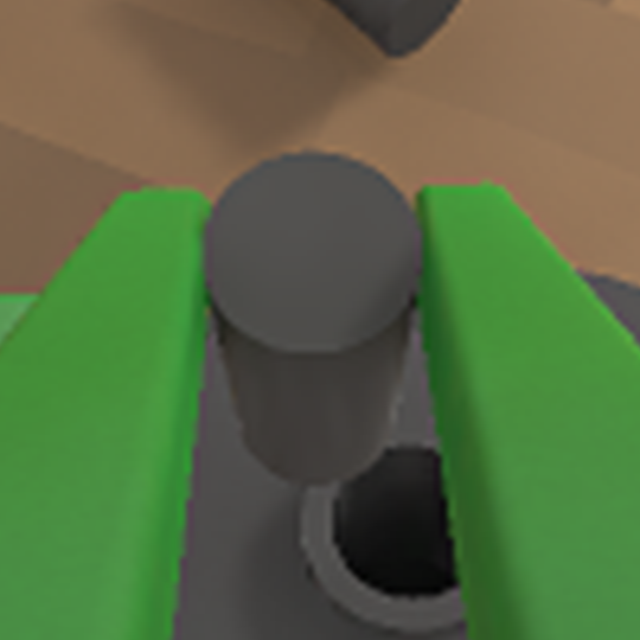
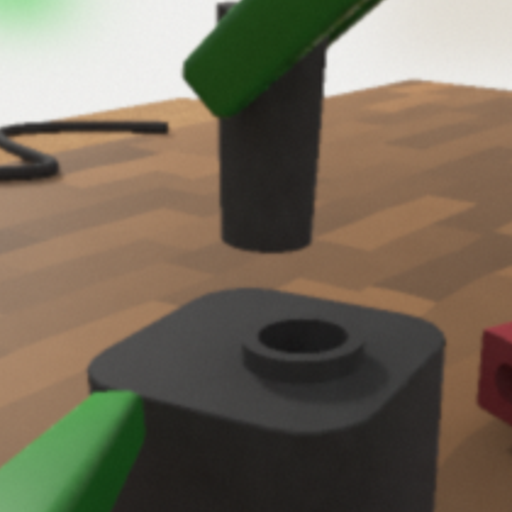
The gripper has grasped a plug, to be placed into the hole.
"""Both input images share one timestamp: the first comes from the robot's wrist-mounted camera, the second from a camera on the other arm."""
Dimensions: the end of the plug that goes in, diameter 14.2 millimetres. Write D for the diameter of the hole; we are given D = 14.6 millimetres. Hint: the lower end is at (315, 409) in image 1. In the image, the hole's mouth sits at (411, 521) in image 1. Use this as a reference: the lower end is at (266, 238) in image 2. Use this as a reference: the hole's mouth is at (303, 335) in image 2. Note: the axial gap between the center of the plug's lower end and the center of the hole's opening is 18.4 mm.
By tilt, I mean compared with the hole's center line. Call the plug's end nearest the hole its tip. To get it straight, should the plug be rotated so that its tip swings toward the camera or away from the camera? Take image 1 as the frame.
Toward the camera
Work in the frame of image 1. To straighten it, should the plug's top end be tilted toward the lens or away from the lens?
Away from the lens, 2.9 degrees.
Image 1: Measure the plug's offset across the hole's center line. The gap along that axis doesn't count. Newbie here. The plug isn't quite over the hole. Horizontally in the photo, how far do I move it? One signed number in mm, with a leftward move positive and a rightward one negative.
-9 mm
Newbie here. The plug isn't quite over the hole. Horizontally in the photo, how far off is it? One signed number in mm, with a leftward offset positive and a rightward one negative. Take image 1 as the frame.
+9 mm
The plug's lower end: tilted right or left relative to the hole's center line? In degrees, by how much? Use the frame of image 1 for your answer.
Left, 0.1 deg
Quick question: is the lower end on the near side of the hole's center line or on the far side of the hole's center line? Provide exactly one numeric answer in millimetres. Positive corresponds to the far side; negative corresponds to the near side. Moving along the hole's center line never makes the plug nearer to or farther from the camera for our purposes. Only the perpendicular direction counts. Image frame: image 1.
3
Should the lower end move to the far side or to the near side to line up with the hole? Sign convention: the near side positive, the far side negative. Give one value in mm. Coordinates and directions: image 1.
3
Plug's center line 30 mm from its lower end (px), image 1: (312, 258)
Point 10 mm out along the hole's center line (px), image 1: (415, 481)
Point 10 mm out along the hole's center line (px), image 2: (302, 276)
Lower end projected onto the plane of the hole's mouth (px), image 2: (269, 354)
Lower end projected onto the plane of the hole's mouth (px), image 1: (317, 488)
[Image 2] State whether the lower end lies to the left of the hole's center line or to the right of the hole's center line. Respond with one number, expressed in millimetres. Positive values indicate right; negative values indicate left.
-5
